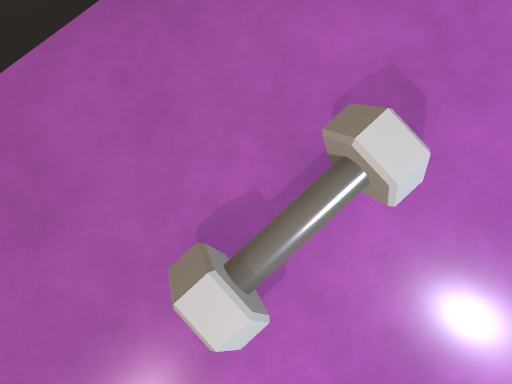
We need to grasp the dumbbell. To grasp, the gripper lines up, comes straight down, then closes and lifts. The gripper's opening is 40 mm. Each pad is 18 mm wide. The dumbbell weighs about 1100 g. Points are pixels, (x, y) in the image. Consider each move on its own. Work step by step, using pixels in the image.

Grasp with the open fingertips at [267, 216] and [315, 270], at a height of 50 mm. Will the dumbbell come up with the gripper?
Way in: clear.
Between the pads: nothing. They close 9 mm short of it.
Answer: No.

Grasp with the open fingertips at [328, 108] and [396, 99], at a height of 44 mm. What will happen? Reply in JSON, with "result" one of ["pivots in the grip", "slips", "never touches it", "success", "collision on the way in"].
Way in: clear.
The fingers overlap it by 14 mm from their tips.
They meet a corner or a slope.
That's too steep for friction to hold.
Answer: {"result": "slips"}
